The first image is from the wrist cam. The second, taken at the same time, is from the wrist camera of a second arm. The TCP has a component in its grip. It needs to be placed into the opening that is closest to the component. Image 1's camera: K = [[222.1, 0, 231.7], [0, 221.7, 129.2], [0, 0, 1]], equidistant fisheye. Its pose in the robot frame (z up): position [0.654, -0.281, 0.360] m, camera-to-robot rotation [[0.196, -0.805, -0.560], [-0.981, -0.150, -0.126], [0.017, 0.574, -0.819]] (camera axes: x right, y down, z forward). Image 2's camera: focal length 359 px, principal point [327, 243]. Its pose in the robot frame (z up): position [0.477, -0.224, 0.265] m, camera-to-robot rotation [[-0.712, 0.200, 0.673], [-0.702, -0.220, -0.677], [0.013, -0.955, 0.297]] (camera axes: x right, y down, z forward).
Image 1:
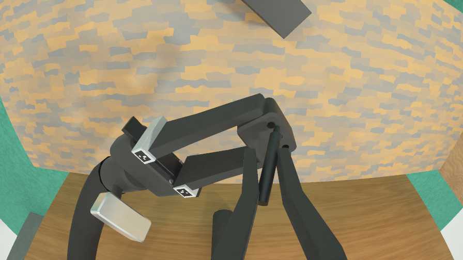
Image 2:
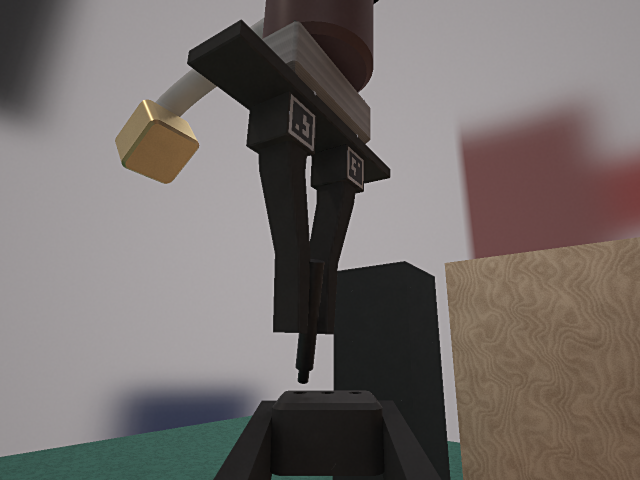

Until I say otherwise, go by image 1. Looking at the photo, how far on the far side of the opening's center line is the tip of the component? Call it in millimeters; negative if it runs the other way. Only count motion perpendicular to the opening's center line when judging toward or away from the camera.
-0.3
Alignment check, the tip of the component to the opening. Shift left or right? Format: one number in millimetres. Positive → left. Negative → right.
3.5
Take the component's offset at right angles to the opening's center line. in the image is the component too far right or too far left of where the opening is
too far right
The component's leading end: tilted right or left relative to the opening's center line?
Right
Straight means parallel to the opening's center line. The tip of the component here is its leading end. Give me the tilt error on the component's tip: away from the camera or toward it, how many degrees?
Toward the camera, 13°
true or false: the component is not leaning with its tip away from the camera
true
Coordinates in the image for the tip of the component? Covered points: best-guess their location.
[277, 127]
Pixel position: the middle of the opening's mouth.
[271, 125]
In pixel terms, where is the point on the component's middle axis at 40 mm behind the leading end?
[264, 189]
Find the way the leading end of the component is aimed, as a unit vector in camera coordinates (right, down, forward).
[0.27, -0.77, 0.58]
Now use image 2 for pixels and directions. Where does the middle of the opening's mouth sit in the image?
[299, 392]
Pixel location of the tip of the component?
[302, 381]
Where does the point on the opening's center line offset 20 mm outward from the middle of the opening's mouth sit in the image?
[300, 337]
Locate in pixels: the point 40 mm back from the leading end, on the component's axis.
[313, 280]
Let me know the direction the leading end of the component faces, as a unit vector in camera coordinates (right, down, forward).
[-0.10, 0.99, 0.12]
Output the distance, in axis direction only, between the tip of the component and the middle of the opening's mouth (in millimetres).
3.6 mm
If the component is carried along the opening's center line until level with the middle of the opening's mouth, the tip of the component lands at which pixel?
[302, 391]
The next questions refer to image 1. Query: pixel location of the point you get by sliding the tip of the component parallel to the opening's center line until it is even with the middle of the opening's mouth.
[276, 124]
